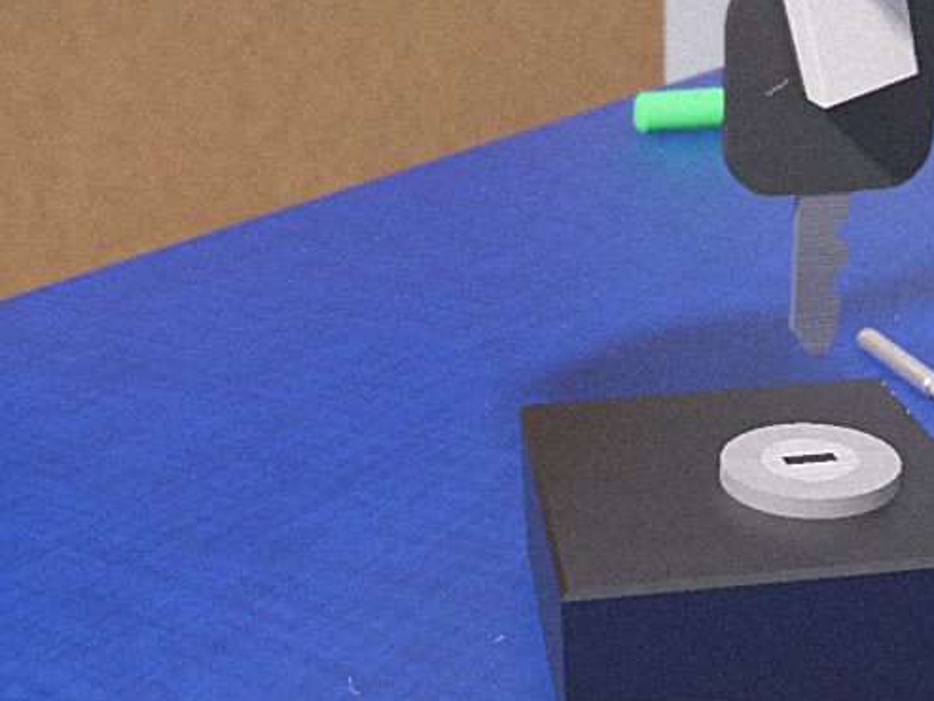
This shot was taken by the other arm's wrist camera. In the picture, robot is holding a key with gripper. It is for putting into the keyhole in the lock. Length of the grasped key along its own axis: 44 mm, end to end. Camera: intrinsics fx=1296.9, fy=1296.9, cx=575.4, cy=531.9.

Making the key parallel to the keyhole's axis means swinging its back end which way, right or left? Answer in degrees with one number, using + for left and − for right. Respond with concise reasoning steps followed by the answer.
Tip at [815, 350]
20 mm back along its center line: [824, 187]
If it were straight, that would be at [824, 187]
The difference has a component of 0.0 px left
At about 8.73 px/mm, that's 0.0 / 8.73 = 0.0 mm
Its back end leans asin(0.0 / 20) = 0° that way
So: 0

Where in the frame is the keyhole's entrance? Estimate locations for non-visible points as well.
[809, 459]

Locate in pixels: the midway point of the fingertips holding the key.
[842, 75]

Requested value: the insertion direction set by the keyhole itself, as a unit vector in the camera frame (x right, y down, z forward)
[0.03, 0.88, 0.47]

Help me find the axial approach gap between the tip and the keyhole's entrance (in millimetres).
14.5 mm

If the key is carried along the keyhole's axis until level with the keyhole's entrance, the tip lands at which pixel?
[809, 457]

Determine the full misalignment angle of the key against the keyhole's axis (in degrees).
0°
